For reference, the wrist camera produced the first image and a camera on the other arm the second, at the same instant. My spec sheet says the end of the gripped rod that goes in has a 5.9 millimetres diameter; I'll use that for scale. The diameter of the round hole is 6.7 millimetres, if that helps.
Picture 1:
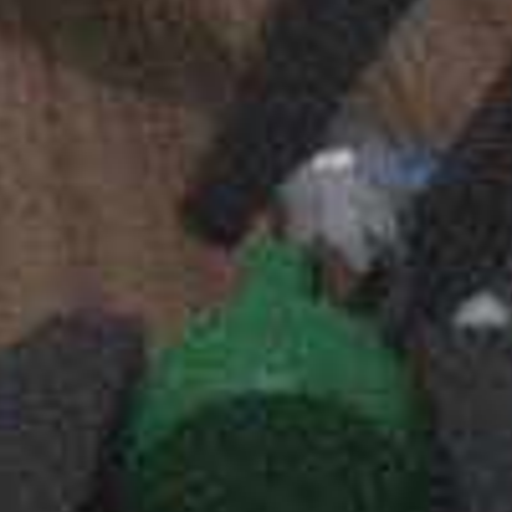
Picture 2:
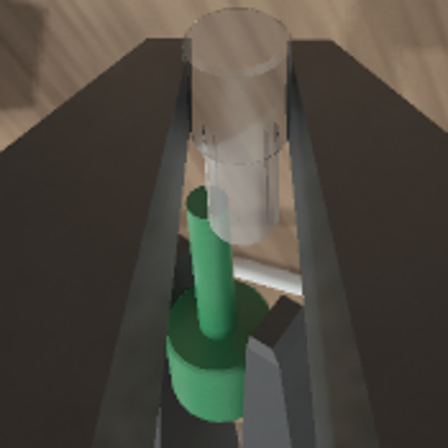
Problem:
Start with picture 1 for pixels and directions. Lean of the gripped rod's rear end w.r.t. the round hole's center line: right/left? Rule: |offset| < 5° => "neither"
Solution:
neither
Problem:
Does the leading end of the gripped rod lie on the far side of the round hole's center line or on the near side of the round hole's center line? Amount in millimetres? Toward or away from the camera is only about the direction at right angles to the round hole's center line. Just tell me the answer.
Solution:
Near side, 0.9 mm
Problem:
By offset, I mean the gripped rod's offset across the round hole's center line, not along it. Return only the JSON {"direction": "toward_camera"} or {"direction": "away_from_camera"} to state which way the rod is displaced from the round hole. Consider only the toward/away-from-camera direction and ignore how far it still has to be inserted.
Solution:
{"direction": "toward_camera"}
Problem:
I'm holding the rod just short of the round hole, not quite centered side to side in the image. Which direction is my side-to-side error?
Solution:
Leftward.
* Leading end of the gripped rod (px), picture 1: (273,277)
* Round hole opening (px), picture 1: (348,286)
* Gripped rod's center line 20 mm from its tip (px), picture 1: (273,374)
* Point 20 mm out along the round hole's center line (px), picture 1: (357,383)
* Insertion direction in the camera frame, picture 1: [-0.03, -0.25, 0.97]
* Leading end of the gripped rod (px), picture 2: (207,201)
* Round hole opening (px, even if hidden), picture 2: (243,216)
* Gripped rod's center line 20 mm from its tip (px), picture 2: (215,290)
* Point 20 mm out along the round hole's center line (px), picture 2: (247,304)
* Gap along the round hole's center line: 0.2 mm
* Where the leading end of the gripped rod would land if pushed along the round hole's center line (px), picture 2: (207,200)
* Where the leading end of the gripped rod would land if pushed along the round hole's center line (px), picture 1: (273,276)
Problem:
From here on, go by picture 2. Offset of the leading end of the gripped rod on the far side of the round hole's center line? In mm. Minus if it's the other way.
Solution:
+3.1
